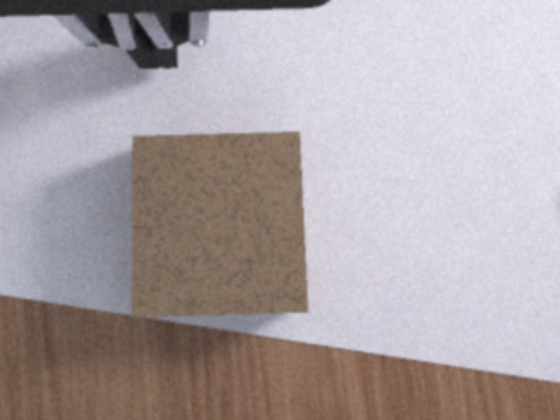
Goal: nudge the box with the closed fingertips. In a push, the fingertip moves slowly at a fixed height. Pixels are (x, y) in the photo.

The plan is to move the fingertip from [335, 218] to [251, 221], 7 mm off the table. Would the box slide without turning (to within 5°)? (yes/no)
yes

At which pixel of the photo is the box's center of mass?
[219, 222]

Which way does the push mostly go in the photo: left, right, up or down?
left
